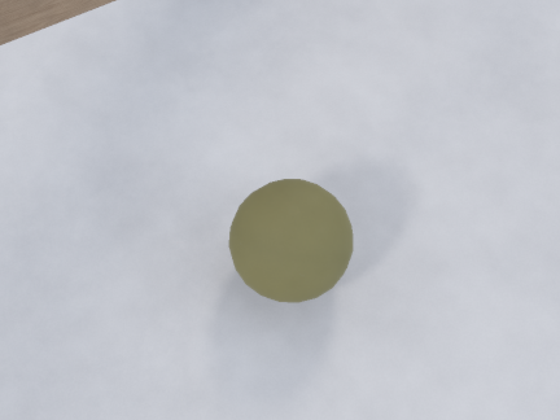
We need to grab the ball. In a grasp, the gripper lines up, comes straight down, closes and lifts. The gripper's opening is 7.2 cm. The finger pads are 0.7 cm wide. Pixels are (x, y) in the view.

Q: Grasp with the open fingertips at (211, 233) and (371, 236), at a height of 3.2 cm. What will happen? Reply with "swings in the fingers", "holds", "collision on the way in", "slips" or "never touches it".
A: holds
